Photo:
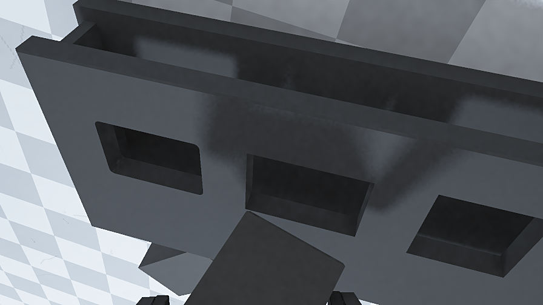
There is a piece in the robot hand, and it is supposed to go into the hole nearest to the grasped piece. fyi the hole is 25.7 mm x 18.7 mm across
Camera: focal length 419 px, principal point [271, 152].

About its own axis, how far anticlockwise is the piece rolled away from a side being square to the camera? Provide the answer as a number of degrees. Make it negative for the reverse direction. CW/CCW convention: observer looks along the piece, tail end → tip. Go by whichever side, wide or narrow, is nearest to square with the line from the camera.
6
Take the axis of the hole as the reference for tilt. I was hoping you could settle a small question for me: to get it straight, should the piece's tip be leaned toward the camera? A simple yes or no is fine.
No
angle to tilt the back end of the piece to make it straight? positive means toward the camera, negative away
+14°
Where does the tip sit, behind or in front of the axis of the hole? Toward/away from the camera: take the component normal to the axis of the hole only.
behind
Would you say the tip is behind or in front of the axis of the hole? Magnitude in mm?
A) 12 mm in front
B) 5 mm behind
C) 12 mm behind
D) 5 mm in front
B
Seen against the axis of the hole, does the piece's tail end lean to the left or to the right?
left
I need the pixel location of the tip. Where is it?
[293, 247]
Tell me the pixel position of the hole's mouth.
[303, 197]
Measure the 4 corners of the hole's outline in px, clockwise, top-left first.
[246, 153], [374, 183], [354, 236], [245, 209]
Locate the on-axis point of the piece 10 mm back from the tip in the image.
[268, 290]
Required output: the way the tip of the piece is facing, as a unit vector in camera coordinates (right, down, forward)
[0.51, -0.74, 0.45]
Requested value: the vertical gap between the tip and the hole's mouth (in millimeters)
9 mm
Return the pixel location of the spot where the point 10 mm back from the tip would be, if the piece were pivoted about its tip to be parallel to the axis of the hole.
[281, 291]
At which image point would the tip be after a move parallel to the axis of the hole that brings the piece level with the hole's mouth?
[302, 212]
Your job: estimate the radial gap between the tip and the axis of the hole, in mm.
5 mm
